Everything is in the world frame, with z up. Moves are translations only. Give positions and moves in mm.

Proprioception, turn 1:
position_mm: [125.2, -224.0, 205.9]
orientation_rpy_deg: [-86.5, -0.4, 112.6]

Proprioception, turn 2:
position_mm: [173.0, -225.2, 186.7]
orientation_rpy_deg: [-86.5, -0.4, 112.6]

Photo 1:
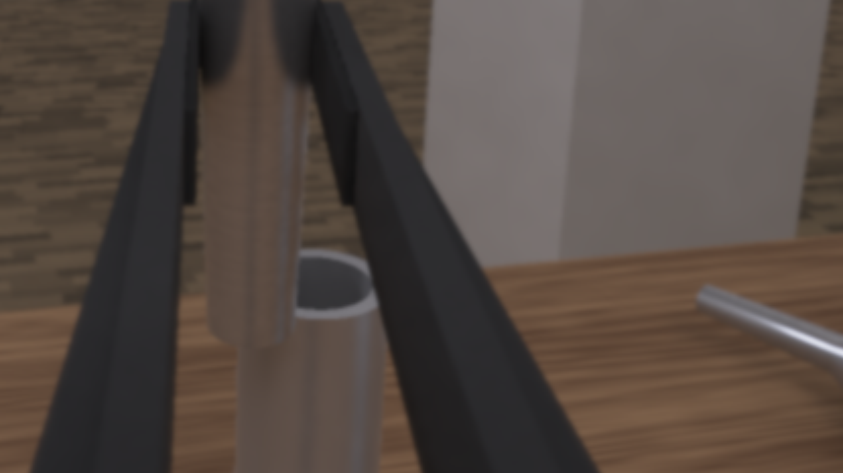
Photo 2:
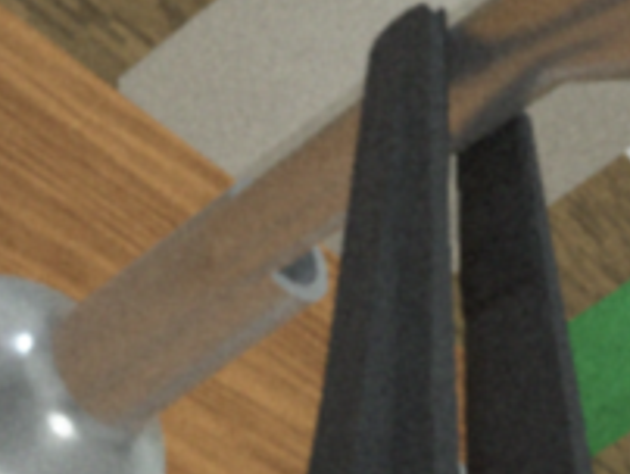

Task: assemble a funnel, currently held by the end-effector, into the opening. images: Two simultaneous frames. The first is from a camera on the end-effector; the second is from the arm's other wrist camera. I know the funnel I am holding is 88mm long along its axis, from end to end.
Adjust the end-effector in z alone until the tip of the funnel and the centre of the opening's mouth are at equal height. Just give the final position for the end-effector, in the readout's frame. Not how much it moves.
[173.0, -225.2, 185.2]
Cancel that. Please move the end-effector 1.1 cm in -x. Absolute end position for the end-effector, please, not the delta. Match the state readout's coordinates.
[162.0, -225.2, 186.7]
